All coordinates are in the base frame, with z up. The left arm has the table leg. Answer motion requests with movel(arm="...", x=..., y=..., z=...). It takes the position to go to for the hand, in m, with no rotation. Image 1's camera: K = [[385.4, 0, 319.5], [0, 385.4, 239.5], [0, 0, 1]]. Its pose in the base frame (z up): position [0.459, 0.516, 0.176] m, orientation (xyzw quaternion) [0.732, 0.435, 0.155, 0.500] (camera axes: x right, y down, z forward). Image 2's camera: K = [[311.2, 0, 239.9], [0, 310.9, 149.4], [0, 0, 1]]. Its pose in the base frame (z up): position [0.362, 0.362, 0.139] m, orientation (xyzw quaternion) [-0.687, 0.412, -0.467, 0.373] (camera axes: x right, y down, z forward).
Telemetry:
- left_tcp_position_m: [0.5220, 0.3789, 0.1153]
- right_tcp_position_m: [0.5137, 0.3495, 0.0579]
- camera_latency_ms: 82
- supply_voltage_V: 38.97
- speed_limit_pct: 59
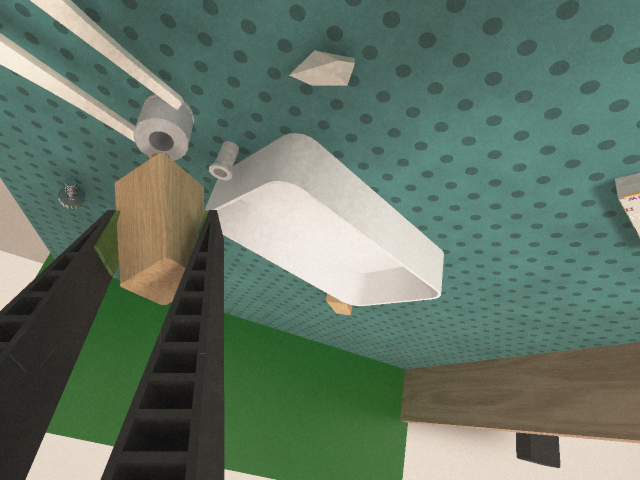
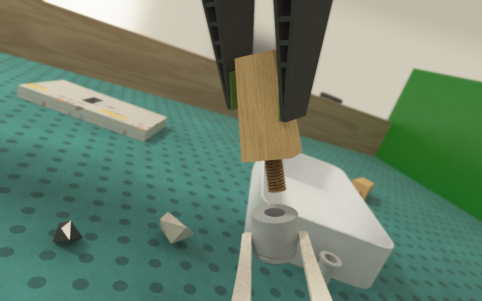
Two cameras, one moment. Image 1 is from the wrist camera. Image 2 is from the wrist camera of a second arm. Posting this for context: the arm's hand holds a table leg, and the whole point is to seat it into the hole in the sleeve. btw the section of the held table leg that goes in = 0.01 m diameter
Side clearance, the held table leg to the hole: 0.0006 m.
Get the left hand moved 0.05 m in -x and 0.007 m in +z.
movel(arm="left", x=0.4720, y=0.3789, z=0.1223)
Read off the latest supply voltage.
38.97 V
